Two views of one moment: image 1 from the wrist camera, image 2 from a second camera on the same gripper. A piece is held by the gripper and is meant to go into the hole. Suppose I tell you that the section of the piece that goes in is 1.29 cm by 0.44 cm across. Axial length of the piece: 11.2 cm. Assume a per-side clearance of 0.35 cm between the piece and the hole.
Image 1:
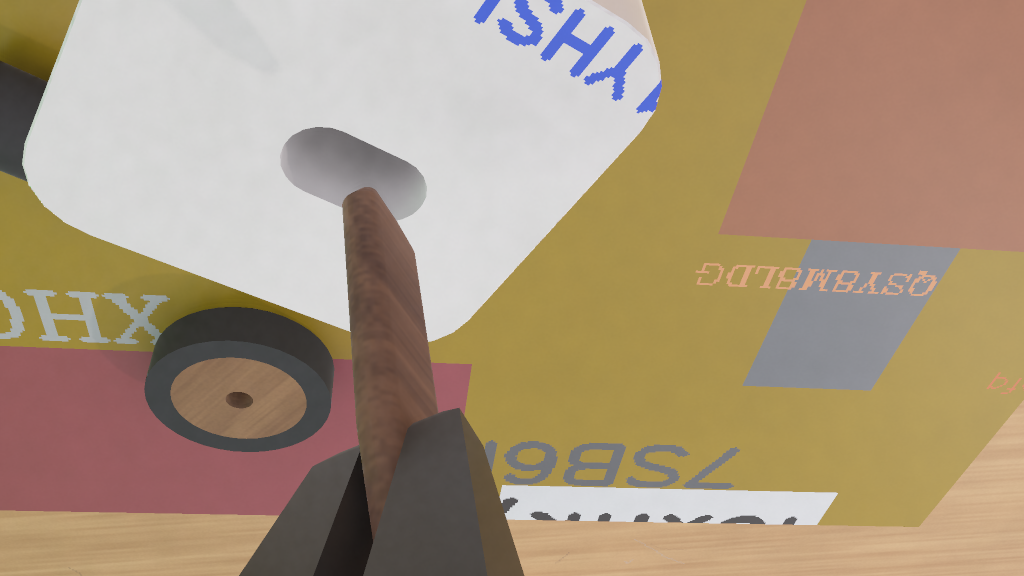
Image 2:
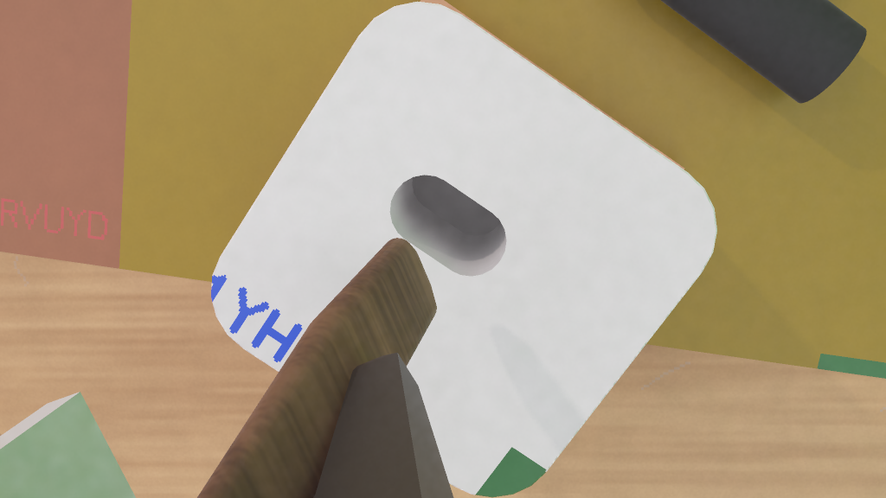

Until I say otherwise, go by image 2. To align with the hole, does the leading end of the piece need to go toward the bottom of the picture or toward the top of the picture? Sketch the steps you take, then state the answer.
Leading end at [416, 271], hole at [448, 226]
Gap along the axis ≈ 12.3 mm
Pushed straight in, it lands at [423, 254]
Its miss has a component of 28.5 px toward the bottom of the picture
Scale that way ≈ 6.15 px/mm
Offset = 28.5 / 6.15 = 4.6 mm
=> Up
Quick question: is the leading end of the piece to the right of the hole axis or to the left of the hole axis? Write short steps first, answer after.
Leading end at [416, 271], hole at [448, 226]
Gap along the axis ≈ 12.3 mm
Pushed straight in, it lands at [423, 254]
Its miss has a component of 24.6 px left
Scale that way ≈ 6.25 px/mm
Offset = 24.6 / 6.25 = 3.9 mm
=> Left
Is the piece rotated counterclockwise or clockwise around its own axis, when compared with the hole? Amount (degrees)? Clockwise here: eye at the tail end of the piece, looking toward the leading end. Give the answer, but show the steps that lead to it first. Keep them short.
Across its leading end, its midline runs from [405, 248] to [426, 295]
Matched to the hole, that would run from [394, 256] to [437, 287]
So it's rolled about 34° clockwise
=> Clockwise, 34°
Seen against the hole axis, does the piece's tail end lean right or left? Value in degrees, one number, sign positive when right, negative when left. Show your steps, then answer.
Leading end at [416, 271]
50 mm back along its center line: [297, 435]
If it were straight, that would be at [360, 403]
The difference has a component of 65.2 px left
At about 11.3 px/mm, that's 65.2 / 11.3 = 5.8 mm
Its tail end leans asin(5.8 / 50) = 7° that way, so its leading end points right
=> -7
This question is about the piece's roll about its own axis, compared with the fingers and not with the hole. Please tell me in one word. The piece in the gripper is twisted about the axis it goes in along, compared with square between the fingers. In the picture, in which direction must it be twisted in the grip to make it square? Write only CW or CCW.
CCW
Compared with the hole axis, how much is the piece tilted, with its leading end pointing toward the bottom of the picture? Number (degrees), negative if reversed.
-4
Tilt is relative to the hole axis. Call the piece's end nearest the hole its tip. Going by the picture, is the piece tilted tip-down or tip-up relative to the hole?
tip-up
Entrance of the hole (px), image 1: [355, 176]
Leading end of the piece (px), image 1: [377, 211]
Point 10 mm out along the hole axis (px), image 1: [350, 227]
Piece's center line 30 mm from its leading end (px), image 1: [397, 398]
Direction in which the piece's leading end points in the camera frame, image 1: [-0.17, -0.66, 0.73]
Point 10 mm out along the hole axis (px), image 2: [444, 238]
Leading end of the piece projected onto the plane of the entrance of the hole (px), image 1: [381, 147]
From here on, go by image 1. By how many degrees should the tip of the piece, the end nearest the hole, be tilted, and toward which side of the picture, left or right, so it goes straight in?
6° to the right
